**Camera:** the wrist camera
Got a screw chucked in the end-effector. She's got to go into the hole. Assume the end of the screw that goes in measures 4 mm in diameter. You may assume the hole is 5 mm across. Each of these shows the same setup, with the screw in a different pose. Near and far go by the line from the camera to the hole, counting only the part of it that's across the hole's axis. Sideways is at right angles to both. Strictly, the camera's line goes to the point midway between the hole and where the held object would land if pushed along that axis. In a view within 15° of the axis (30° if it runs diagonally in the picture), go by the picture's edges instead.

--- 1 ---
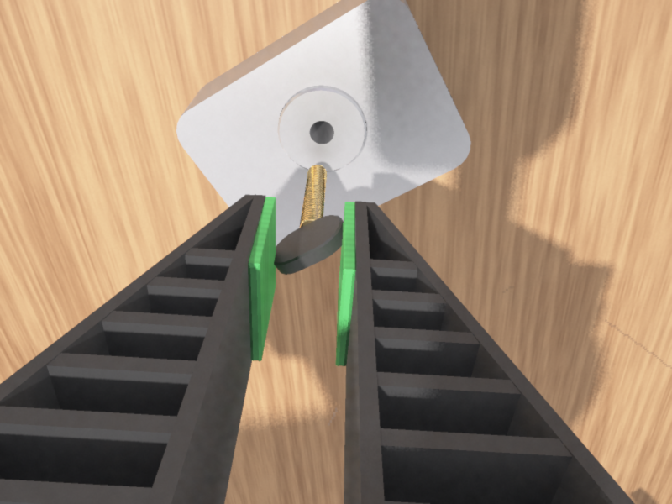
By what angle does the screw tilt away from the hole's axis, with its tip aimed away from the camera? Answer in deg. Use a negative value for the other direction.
0
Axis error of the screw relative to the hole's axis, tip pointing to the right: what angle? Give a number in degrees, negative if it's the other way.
0
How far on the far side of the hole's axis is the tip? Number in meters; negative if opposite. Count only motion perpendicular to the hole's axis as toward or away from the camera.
0.0070
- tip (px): (317, 173)
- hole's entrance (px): (321, 132)
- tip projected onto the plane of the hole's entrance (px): (318, 163)
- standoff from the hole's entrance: 0.0044 m

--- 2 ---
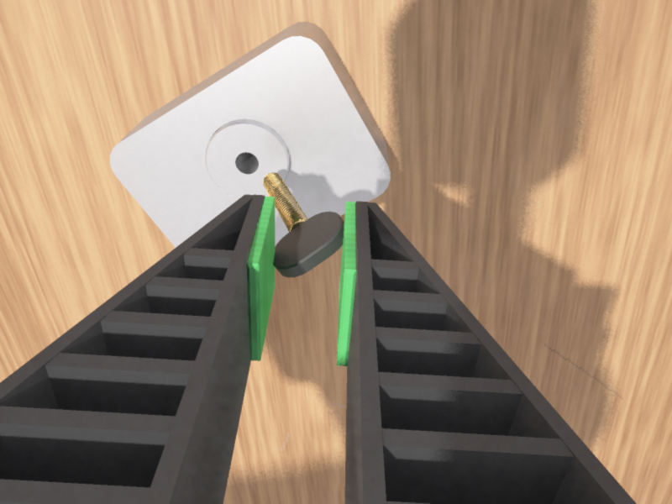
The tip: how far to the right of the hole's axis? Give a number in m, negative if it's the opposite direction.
0.0060
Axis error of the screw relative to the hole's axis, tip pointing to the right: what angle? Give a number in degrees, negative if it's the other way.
-19
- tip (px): (272, 180)
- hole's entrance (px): (247, 163)
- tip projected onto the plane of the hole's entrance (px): (276, 166)
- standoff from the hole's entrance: 0.0074 m

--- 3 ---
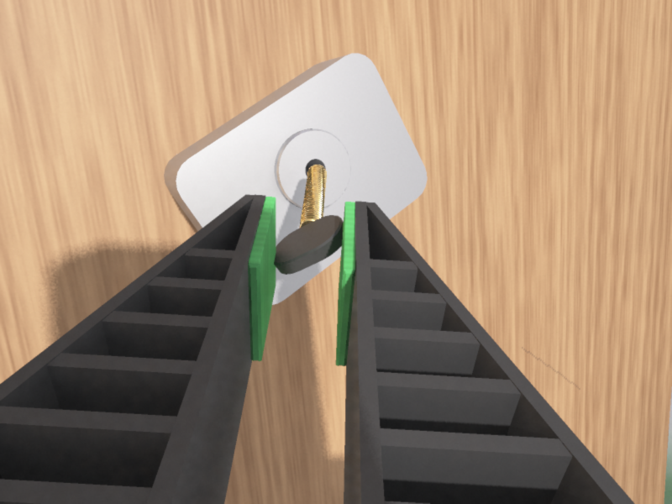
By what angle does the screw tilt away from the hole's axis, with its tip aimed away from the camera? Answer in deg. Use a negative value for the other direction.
22
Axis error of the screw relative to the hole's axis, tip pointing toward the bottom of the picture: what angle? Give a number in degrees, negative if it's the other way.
-26
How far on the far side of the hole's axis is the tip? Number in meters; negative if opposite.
-0.0042
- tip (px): (317, 173)
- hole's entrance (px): (315, 170)
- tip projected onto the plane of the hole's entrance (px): (297, 169)
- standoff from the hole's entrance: 0.0111 m

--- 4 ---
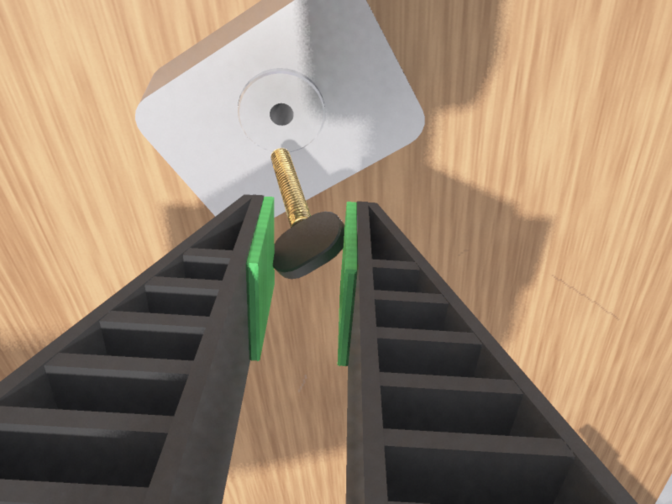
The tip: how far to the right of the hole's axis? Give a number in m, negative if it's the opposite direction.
-0.0004
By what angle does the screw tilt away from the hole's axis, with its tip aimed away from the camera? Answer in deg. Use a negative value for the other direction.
-5
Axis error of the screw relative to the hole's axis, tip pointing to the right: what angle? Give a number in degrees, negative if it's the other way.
-10
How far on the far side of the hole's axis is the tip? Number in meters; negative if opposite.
0.0042
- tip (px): (280, 156)
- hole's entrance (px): (281, 114)
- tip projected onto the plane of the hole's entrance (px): (280, 133)
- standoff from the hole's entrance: 0.0104 m

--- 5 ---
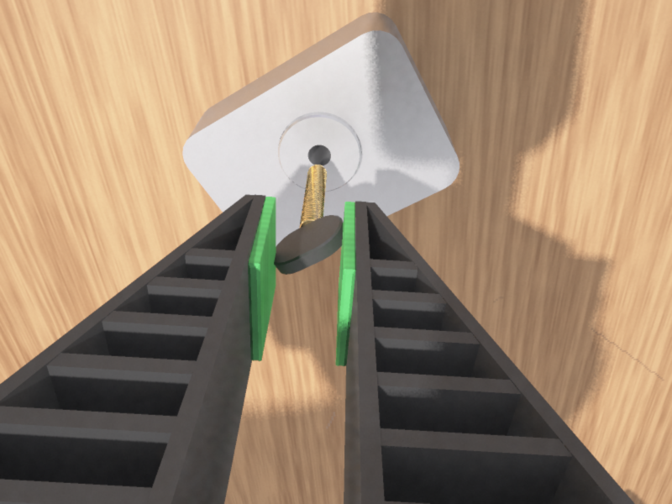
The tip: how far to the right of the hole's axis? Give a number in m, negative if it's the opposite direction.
0.0000
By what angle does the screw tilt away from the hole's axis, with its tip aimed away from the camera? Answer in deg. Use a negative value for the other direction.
0
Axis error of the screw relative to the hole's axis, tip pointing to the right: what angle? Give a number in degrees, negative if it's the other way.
0
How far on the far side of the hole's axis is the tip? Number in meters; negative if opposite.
0.0000
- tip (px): (317, 173)
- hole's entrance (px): (319, 155)
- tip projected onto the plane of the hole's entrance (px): (319, 155)
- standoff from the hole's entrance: 0.0086 m

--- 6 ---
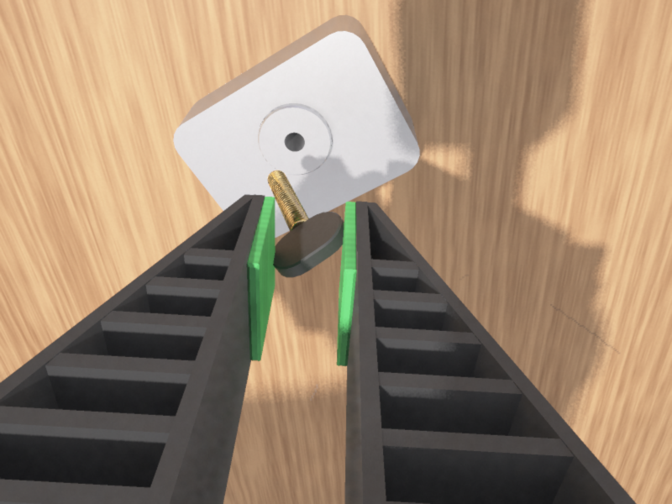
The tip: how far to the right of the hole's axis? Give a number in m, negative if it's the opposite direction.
-0.0020
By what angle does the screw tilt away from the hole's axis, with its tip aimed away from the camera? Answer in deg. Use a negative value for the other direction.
6
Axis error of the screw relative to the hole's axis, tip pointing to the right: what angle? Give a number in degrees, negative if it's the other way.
-17
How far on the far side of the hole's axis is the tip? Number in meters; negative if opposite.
-0.0025
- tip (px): (276, 178)
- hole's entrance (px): (294, 142)
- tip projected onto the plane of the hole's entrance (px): (288, 130)
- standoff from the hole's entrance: 0.0259 m

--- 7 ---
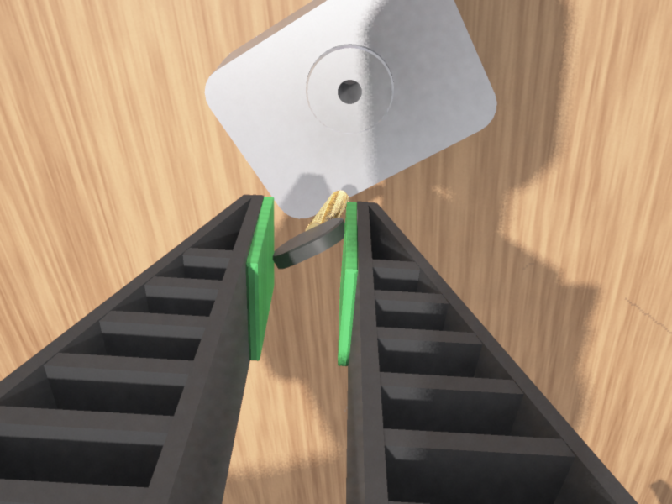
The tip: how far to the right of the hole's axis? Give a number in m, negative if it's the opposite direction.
-0.0015
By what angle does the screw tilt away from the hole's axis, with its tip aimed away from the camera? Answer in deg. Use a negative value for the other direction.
10
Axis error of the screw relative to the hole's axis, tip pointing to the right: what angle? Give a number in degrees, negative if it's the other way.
10
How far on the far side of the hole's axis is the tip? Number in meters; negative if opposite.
0.0194
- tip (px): (340, 199)
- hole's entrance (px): (349, 92)
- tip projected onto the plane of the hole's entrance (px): (340, 179)
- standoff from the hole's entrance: 0.0101 m

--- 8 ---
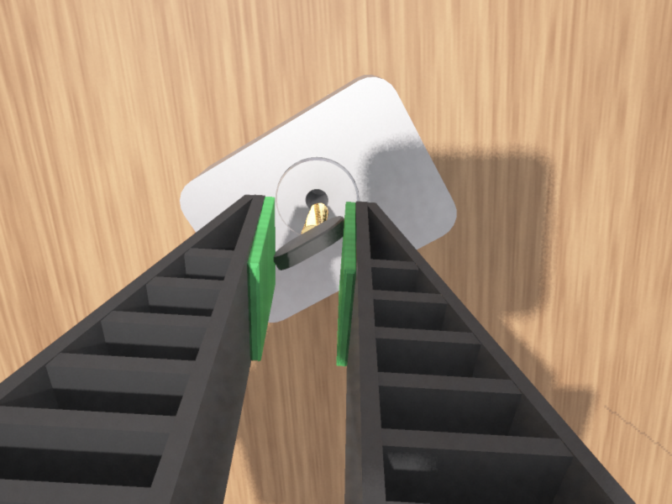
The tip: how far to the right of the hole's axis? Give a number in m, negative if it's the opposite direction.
0.0006
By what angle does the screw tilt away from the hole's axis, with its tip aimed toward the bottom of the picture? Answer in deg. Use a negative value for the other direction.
4
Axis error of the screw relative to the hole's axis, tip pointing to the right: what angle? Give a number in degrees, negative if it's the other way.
1
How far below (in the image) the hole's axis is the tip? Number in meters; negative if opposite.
0.0014
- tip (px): (319, 212)
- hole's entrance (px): (316, 200)
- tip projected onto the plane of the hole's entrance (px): (319, 206)
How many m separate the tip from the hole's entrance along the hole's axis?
Can't tell exactly from nearly end-on: about 0.0000 to 0.0110 m. A look from the side would settle it.
